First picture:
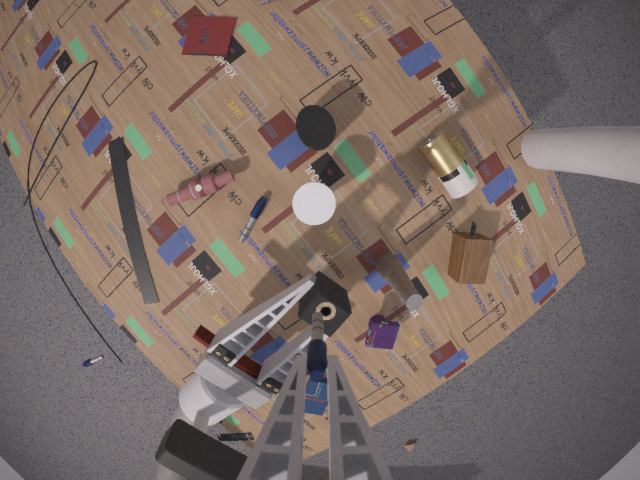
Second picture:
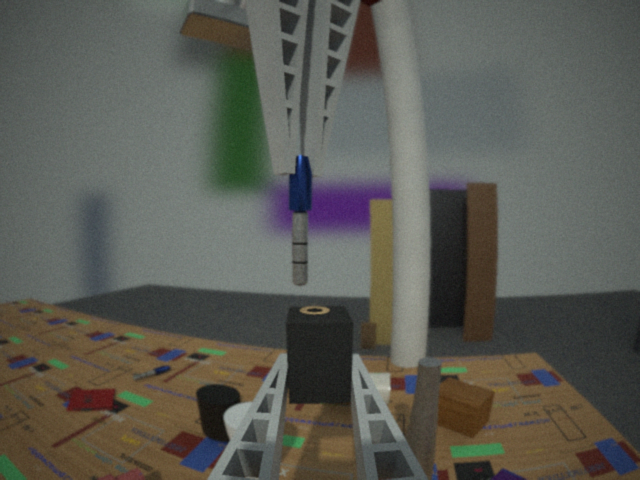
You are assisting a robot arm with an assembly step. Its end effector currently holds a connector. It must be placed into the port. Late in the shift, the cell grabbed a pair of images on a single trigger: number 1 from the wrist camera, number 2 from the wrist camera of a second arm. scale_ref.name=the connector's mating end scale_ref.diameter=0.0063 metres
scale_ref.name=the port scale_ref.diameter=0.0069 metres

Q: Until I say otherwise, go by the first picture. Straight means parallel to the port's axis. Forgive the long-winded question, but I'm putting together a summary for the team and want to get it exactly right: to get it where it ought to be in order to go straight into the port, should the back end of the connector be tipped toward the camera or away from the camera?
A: Toward
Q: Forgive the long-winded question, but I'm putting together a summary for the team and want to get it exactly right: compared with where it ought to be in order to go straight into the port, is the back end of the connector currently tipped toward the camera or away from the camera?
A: Away
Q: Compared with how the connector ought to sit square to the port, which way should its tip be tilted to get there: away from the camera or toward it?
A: Away from the camera
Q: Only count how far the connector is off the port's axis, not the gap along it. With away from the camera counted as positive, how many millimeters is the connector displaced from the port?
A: -3.1 mm
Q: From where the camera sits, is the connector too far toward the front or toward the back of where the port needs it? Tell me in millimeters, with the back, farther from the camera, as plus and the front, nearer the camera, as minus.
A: -3.1 mm
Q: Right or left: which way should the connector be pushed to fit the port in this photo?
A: It should be pushed to the right.
